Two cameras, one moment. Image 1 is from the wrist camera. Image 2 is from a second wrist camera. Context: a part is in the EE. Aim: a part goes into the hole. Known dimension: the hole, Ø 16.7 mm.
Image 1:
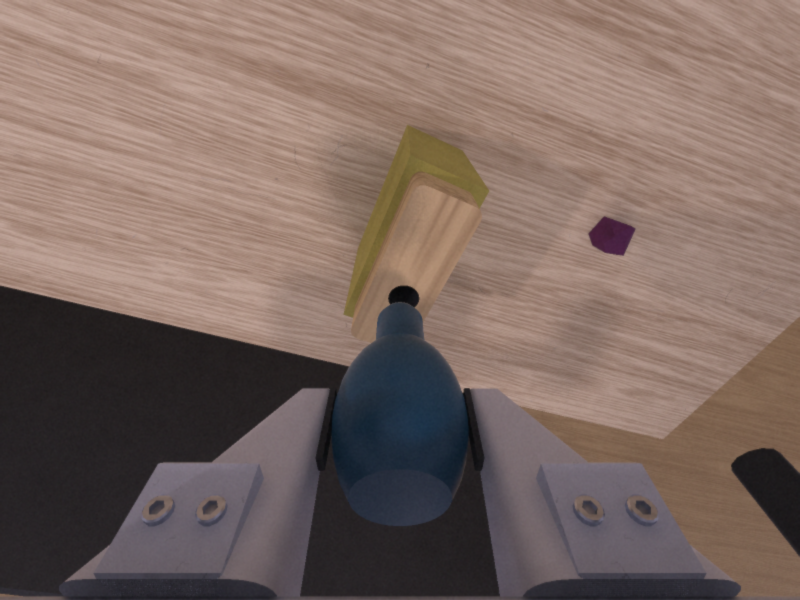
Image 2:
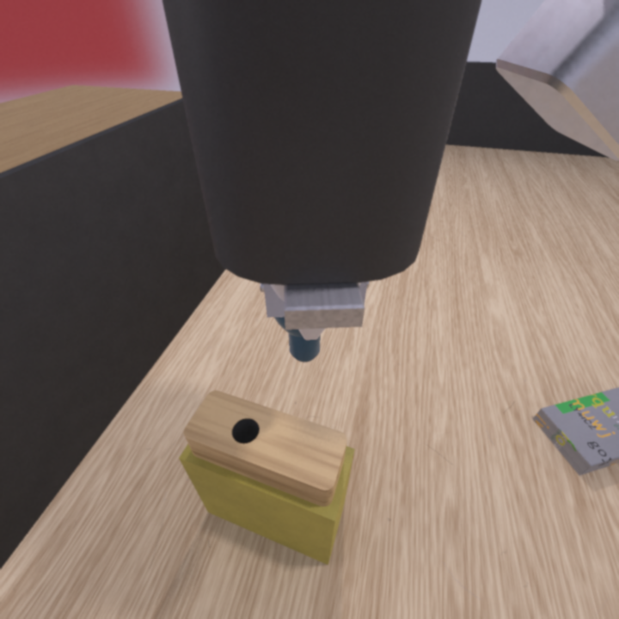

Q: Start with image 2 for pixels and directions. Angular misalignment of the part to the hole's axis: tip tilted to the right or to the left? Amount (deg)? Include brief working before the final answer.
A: Tip at [304, 353]
10 mm back along its center line: [304, 338]
If it were straight, that would be at [304, 338]
The difference has a component of 0.0 px to the left
At about 2.14 px/mm, that's 0.0 / 2.14 = 0.0 mm
Its tail end leans asin(0.0 / 10) = 0° that way
Answer: 0°
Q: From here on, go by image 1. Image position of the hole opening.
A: [403, 298]
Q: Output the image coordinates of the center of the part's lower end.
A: [400, 316]
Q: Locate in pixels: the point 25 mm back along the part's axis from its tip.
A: [400, 369]
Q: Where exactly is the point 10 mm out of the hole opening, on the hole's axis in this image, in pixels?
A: [403, 309]
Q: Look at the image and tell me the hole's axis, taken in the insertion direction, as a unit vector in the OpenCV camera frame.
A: [0.00, -0.55, 0.84]
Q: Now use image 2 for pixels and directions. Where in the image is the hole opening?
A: [245, 430]
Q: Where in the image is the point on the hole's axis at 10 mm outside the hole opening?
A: [243, 421]
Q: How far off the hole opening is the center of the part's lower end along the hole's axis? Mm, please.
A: 66.7 mm
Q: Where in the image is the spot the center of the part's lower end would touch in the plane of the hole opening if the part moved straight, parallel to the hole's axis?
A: [305, 424]
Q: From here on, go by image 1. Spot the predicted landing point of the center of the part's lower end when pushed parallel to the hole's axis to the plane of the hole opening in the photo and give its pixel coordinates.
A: [400, 235]
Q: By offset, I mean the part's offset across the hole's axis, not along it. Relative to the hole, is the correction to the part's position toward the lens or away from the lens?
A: Away from the lens
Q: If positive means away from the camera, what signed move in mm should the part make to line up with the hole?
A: +36.1 mm
